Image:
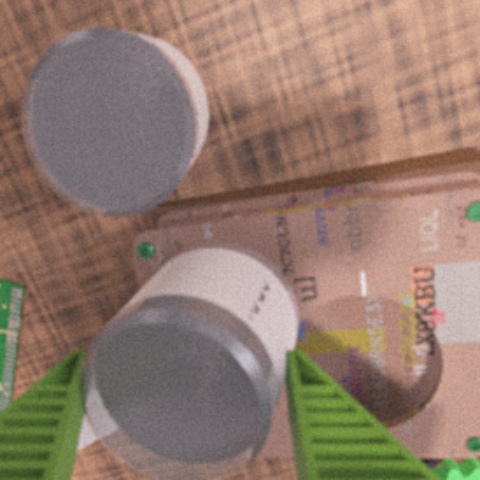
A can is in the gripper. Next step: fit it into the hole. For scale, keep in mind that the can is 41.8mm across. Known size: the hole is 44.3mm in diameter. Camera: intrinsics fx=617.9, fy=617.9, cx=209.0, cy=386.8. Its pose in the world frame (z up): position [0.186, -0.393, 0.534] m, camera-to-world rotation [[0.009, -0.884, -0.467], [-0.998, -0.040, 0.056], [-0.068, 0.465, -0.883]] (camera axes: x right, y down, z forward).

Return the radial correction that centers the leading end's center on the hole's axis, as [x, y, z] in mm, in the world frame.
[-16.1, -38.0, 7.0]

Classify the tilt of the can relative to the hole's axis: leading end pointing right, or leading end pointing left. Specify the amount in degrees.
left, 1 deg

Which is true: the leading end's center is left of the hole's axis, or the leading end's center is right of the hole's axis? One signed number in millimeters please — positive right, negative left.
-41.4

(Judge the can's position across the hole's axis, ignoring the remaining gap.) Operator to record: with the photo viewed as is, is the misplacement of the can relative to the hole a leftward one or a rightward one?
Leftward

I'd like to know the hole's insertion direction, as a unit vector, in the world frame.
[0.04, -0.20, -0.98]

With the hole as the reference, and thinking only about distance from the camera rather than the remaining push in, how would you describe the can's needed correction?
Further from the camera
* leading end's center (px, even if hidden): (223, 315)
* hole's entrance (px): (361, 366)
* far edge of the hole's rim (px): (335, 426)
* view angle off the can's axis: 25 deg
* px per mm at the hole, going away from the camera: 3.1
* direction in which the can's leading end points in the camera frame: [0.23, -0.47, 0.85]
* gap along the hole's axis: 10.3 mm
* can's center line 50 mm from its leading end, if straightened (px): (165, 407)
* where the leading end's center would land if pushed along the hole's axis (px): (232, 301)
